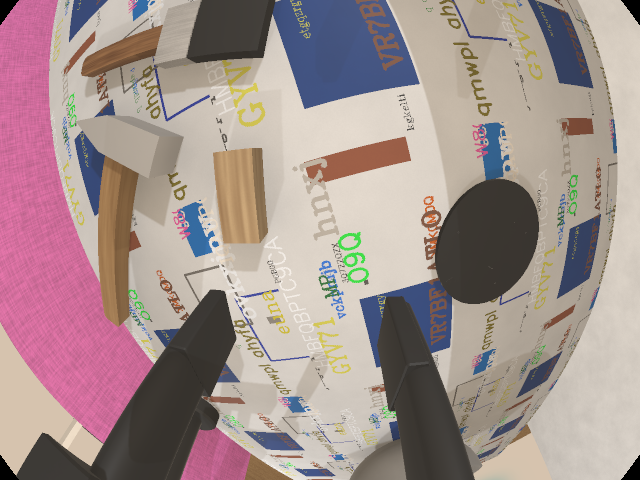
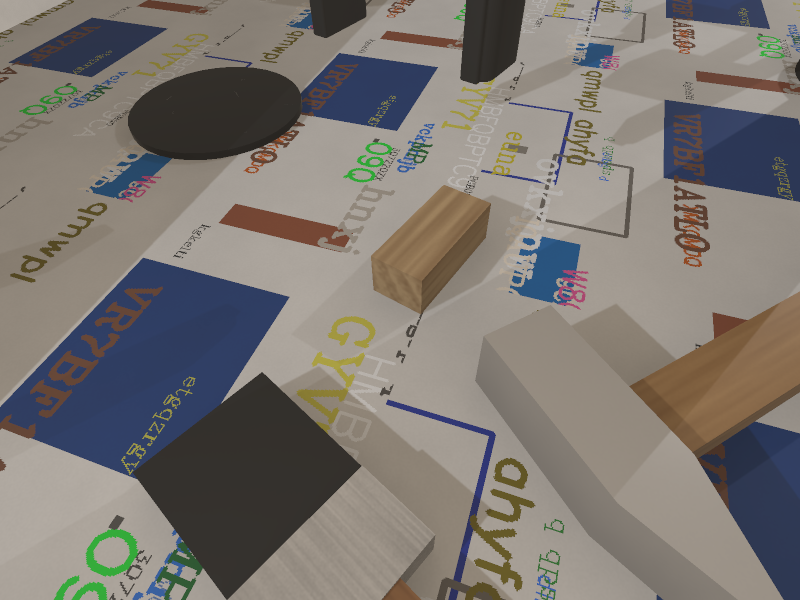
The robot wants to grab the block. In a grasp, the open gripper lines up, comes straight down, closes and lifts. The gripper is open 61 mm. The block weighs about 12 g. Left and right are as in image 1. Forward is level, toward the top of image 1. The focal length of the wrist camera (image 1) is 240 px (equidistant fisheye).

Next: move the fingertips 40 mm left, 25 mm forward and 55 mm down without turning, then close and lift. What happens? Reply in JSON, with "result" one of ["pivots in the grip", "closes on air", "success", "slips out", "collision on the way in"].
{"result": "success"}

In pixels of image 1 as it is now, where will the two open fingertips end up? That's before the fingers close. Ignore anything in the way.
[199, 220] and [295, 220]

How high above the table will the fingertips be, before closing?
7 mm

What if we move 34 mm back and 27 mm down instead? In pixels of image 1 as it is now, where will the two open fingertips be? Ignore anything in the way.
[258, 331] and [365, 336]

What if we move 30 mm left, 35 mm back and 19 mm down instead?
[208, 337] and [311, 348]

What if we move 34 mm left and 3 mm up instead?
[164, 310] and [293, 326]

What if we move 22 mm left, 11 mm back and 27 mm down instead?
[216, 297] and [326, 304]
